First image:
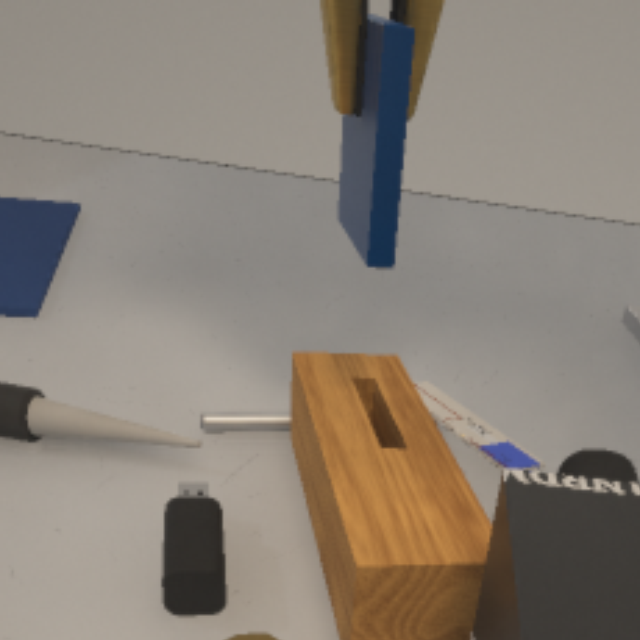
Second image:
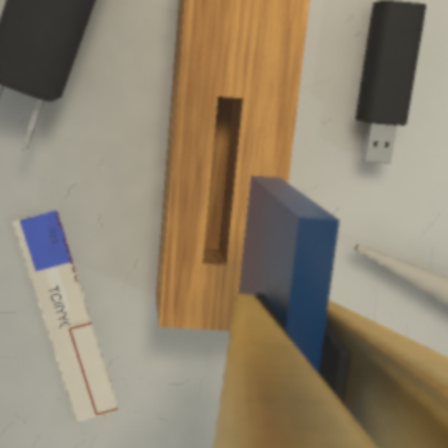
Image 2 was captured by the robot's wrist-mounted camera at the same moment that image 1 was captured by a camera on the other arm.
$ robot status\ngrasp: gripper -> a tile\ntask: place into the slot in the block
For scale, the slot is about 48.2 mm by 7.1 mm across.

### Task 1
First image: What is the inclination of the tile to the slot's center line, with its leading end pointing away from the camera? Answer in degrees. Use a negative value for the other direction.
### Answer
0
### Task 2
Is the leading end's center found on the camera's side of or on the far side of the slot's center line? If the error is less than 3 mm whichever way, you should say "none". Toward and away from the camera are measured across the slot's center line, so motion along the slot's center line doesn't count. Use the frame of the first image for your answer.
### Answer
far side
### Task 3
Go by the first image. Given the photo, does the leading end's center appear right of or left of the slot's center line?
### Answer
left
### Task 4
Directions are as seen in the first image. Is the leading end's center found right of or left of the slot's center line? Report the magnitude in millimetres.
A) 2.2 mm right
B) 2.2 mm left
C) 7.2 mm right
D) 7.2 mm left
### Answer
D
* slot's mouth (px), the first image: (377, 410)
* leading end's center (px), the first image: (363, 242)
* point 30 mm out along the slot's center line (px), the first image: (387, 298)
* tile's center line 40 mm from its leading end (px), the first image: (376, 59)
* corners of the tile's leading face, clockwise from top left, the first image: (337, 219), (361, 221), (393, 269), (366, 267)
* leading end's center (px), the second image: (254, 276)
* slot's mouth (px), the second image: (222, 183)
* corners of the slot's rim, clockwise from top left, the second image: (217, 96), (243, 98), (226, 265), (202, 263)
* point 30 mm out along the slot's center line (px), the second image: (237, 202)
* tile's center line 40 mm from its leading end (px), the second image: (292, 339)
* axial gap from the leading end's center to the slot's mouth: 39.3 mm
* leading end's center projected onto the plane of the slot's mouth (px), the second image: (231, 238)
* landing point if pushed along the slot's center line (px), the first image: (353, 388)
